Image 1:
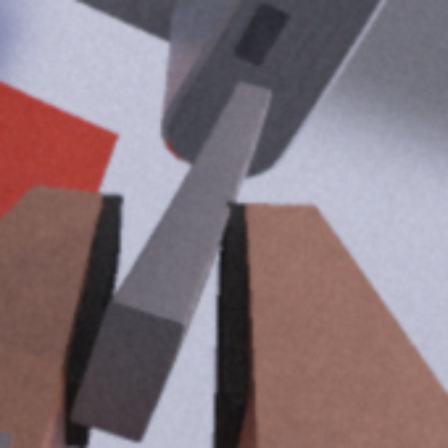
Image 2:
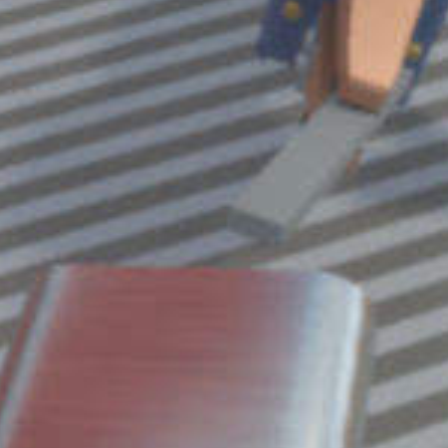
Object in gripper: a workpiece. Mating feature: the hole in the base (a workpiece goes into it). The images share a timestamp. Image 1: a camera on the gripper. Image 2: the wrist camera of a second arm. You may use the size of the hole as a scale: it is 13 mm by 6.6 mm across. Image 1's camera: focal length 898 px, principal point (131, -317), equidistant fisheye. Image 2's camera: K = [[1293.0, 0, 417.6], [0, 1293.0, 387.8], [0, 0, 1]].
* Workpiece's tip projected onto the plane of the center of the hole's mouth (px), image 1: (240, 32)

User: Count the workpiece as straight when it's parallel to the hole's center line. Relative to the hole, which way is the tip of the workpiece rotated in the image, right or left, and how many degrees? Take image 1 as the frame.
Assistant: Right, 6 degrees

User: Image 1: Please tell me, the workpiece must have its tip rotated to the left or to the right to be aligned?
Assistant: To the left.
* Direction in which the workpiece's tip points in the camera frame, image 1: [0.22, 0.23, 0.95]
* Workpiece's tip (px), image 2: (254, 227)
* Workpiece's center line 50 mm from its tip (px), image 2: (341, 127)
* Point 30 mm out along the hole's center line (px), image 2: (255, 221)

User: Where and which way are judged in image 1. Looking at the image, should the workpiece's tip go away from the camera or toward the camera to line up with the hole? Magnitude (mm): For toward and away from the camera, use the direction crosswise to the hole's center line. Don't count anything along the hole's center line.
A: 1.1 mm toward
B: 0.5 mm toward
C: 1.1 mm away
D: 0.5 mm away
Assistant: C

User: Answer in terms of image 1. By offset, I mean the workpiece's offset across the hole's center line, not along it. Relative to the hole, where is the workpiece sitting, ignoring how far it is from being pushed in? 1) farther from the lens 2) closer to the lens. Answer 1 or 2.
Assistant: 2

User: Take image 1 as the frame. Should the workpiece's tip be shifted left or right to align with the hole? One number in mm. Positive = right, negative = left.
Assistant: 3.9

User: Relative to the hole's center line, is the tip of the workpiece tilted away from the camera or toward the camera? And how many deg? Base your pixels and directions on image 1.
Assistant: Away, 19°

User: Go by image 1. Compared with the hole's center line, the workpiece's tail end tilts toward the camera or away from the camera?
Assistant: Toward
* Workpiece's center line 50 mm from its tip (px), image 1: (197, 227)
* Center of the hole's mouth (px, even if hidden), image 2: (231, 333)

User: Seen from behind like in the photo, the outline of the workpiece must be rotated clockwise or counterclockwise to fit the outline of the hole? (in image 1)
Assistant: clockwise

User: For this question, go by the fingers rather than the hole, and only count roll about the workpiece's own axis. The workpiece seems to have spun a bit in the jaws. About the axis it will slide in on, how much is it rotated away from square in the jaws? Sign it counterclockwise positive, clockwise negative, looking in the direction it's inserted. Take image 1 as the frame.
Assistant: -11°

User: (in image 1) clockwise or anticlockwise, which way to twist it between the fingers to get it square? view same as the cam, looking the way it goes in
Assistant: anticlockwise
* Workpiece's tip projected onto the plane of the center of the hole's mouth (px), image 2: (228, 346)
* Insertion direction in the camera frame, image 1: [0.09, -0.09, 0.99]
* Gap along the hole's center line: 32.1 mm
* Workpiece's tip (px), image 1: (244, 120)
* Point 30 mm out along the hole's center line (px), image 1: (268, 116)
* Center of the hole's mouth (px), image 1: (260, 35)
